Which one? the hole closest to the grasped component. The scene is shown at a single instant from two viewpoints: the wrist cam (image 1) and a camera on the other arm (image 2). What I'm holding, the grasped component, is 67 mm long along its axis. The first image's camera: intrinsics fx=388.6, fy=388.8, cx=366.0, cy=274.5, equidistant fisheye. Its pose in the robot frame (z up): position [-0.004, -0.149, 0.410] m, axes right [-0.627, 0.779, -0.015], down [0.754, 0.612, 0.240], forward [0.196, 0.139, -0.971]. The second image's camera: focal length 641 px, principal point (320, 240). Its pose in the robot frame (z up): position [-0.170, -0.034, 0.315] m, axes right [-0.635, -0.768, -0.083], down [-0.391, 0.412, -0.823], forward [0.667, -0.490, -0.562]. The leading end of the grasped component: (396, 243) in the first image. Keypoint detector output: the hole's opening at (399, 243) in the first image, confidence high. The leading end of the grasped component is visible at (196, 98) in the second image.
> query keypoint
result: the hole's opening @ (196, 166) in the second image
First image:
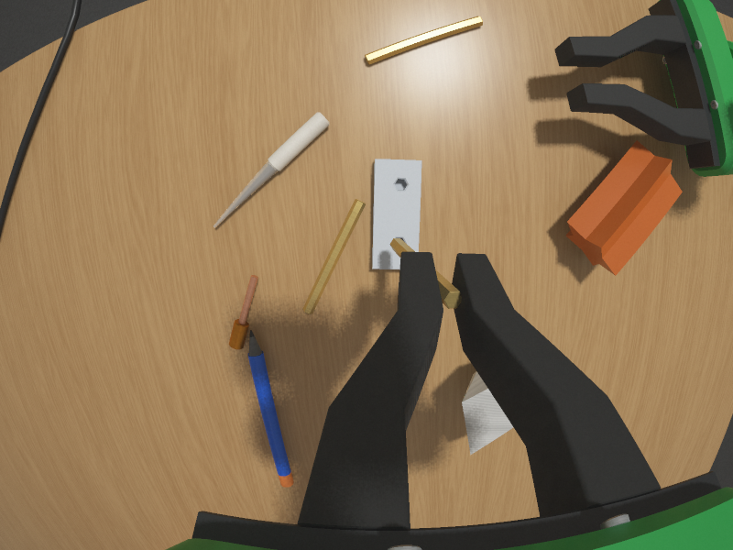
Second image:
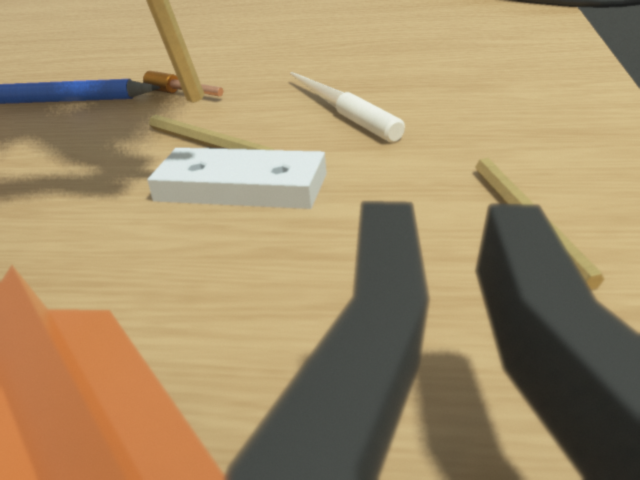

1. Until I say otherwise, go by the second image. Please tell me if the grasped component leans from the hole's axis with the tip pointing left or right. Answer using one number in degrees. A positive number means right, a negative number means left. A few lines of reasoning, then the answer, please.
Tip at (196, 98)
30 mm back along its center line: (161, 10)
If it were straight, that would be at (176, 2)
The difference has a component of 16.5 px left
At about 3.45 px/mm, that's 16.5 / 3.45 = 4.8 mm
Its tail end leans asin(4.8 / 30) = 9° that way, so its tip points right
So: 9
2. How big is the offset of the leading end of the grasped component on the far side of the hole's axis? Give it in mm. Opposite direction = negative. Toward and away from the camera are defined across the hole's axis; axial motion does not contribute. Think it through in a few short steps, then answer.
Tip at (196, 98), hole at (196, 166)
Gap along the axis ≈ 23.2 mm
Pushed straight in, it lands at (209, 162)
Its miss has a component of 1.4 px to the far side
Scale that way ≈ 1.3 px/mm
Offset = 1.4 / 1.3 = 1.1 mm
So: 1.1
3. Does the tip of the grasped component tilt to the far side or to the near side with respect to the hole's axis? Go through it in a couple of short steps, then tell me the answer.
If it were straight, the grasped component would be seen about 70° from end-on
It's seen about 62° from end-on
Its tail end leans 70 - 62 = 8° to the near side, so its tip points to the far side
So: far side
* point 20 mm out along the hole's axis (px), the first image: (402, 250)
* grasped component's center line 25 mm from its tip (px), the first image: (412, 259)
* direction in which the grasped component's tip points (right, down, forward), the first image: [-0.18, -0.32, 0.93]
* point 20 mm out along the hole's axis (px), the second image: (184, 111)
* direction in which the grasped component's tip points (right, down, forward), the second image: [0.20, 0.70, 0.69]
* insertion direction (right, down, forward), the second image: [0.08, 0.82, 0.56]
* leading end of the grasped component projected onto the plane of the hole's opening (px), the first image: (393, 236)
